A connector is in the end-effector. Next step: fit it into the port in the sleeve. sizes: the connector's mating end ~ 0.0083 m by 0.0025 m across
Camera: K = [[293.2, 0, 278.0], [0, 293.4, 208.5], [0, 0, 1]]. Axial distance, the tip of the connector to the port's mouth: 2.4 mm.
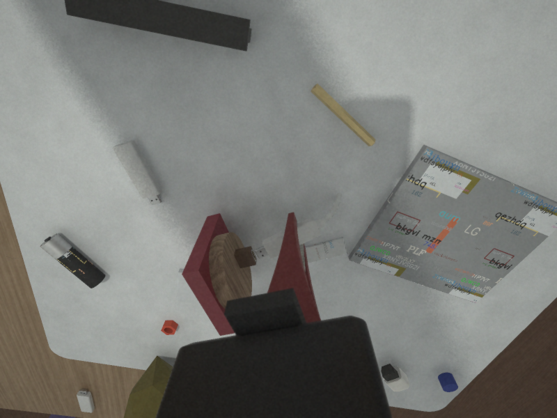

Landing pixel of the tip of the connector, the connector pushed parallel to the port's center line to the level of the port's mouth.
(253, 255)
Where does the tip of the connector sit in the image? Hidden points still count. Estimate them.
(257, 254)
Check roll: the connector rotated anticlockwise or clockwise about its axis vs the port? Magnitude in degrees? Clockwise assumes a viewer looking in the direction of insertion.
Can't tell exactly from this view: probably between 21° clockwise and 17° anticlockwise. A closer look or another angle would help.
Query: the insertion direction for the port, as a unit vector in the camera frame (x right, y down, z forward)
[-0.96, 0.23, 0.17]
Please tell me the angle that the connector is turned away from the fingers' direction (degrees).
105°
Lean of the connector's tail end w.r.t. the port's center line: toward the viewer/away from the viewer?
away
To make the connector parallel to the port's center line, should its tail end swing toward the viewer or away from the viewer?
toward
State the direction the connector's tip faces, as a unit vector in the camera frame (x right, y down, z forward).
[-0.90, 0.44, 0.00]
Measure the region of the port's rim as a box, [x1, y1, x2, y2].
[251, 250, 255, 260]
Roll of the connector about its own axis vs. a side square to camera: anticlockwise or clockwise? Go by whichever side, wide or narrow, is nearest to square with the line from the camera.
anticlockwise
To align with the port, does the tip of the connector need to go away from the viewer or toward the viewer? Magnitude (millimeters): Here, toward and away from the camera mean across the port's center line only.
Unclear from this view: probably between 2.0 mm toward and 9.0 mm away. I'd look again from closer, or from another side.
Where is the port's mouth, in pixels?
(253, 255)
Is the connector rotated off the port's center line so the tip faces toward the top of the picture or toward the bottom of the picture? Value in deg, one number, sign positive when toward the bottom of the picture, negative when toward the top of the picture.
13
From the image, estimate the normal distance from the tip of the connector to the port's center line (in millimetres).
0.1 mm
